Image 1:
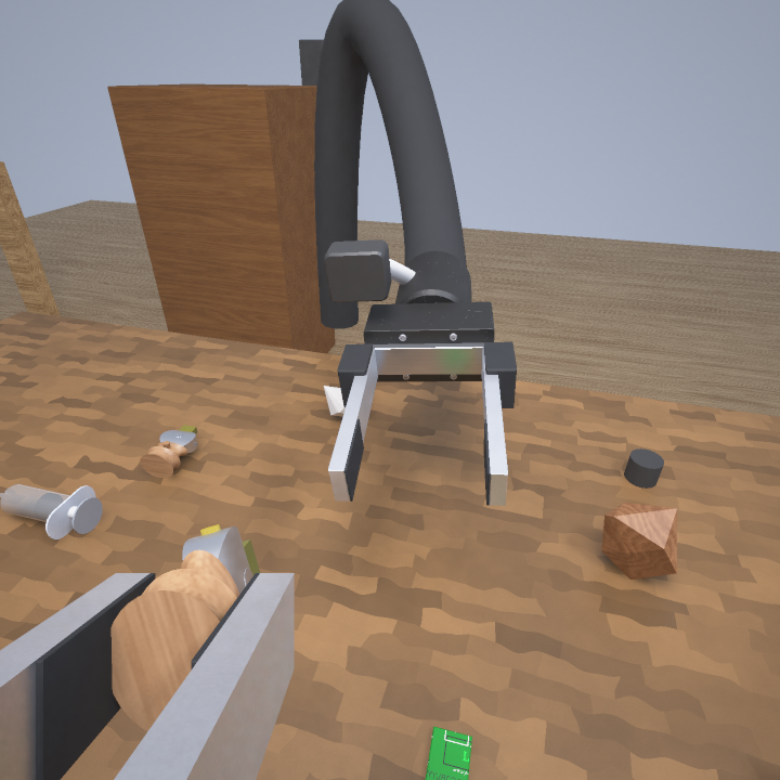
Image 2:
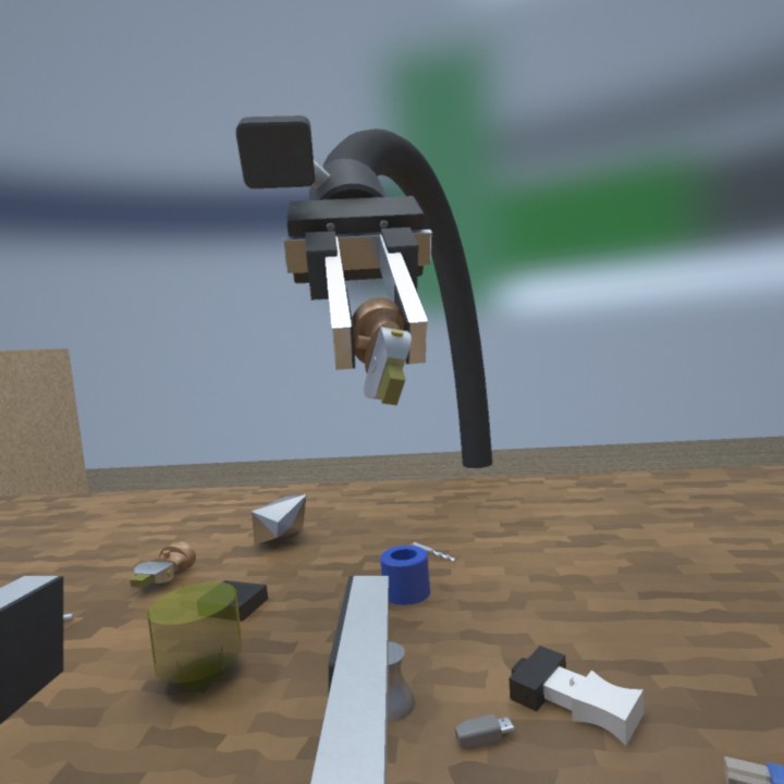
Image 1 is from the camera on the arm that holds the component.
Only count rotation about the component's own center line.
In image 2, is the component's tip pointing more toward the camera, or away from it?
Toward
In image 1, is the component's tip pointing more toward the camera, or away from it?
Away
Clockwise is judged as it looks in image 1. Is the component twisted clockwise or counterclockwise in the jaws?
Counterclockwise
